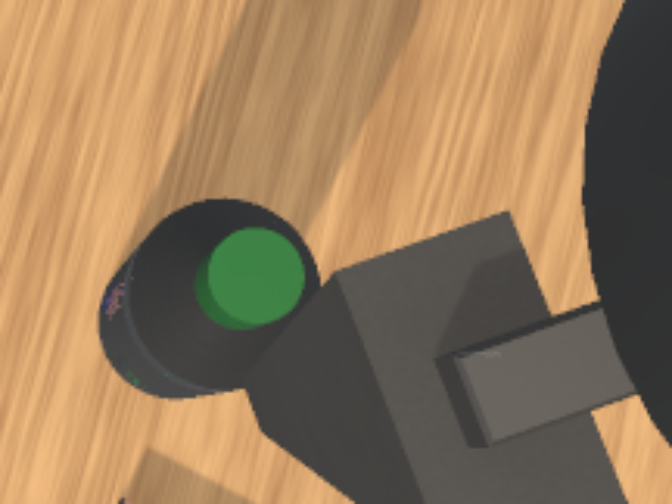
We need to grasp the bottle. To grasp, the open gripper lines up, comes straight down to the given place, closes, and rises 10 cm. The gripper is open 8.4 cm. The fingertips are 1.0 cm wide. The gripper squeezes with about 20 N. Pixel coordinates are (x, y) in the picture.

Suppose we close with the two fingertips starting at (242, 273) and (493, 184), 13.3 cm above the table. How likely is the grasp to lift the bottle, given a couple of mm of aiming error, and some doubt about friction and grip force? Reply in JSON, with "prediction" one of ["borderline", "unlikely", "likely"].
{"prediction": "unlikely"}
